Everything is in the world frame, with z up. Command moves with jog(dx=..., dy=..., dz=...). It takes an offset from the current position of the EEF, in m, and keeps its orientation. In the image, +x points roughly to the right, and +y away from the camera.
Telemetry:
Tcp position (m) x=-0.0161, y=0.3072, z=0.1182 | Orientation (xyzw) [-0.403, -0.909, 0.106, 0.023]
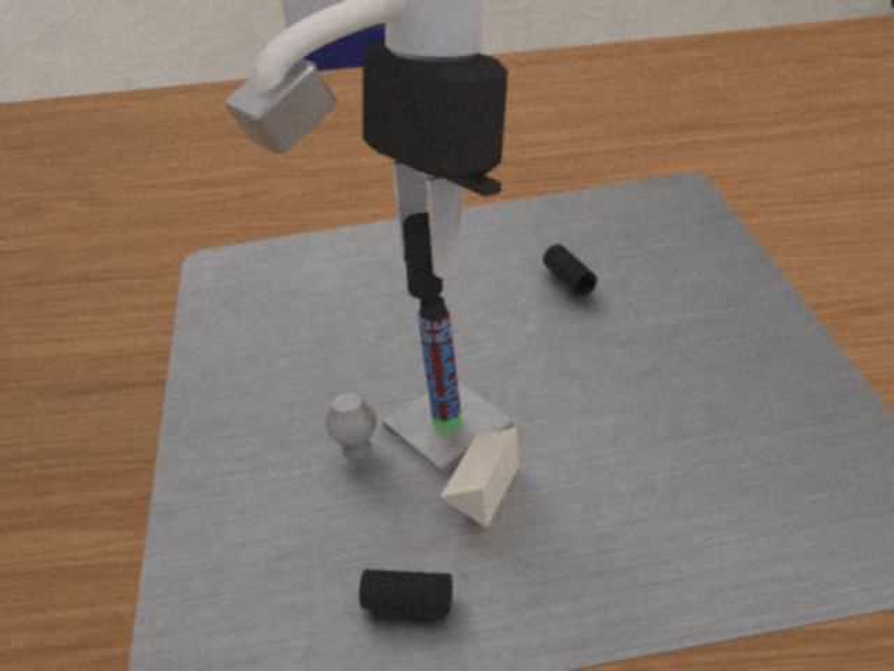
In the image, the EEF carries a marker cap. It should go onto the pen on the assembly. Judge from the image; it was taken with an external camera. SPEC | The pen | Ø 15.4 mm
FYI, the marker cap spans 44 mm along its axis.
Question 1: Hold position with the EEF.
jog(dx=0.0000, dy=0.0000, dz=0.0000)
